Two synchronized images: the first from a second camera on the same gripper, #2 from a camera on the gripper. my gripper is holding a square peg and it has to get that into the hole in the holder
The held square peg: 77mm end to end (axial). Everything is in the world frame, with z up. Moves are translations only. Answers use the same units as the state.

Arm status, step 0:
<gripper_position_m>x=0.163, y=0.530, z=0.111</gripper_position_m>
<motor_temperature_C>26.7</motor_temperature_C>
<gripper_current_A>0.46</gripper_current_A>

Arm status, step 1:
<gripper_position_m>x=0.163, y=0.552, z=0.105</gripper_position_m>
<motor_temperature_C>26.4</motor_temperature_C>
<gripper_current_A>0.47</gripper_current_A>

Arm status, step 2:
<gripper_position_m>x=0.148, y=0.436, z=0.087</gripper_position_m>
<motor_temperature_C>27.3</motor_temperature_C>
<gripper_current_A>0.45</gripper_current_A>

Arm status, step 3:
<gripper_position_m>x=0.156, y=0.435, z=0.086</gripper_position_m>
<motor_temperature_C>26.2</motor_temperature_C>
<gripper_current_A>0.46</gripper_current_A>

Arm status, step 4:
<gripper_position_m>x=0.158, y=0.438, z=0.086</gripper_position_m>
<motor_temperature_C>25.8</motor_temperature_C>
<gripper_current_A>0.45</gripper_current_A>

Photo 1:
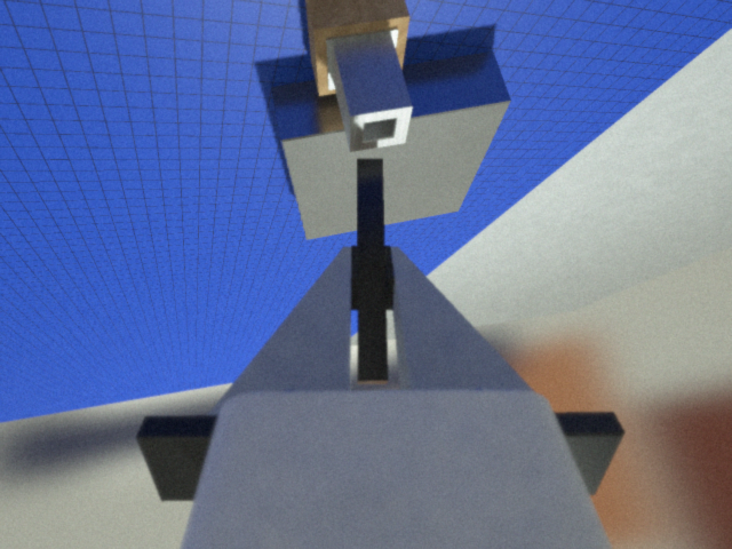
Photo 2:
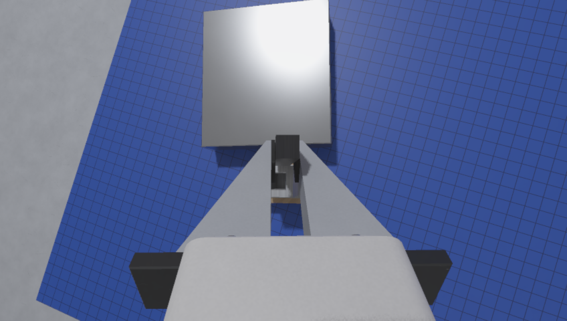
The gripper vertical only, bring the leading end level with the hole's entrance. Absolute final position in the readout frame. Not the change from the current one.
x=0.158, y=0.438, z=0.082

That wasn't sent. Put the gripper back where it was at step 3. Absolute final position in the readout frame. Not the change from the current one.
x=0.156, y=0.435, z=0.086
